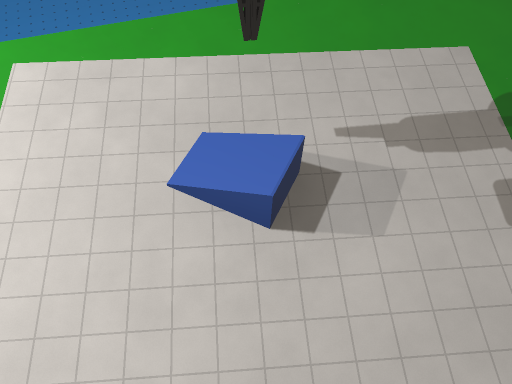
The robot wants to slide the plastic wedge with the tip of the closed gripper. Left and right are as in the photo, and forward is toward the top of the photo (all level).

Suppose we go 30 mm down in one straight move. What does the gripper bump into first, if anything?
Nothing
